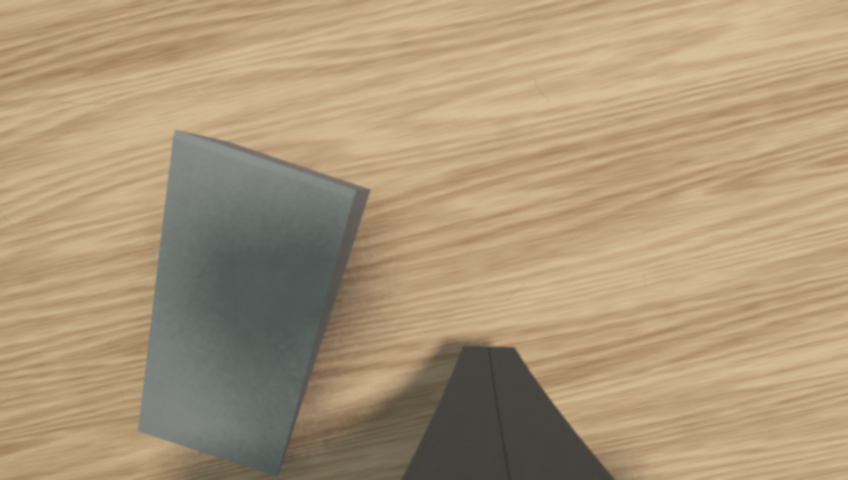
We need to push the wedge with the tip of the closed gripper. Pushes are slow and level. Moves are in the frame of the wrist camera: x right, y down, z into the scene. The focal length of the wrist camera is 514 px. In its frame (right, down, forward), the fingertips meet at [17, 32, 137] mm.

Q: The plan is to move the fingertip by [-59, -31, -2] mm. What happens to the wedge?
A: It slides, and turns counterclockwise by about 20° (seen from above).
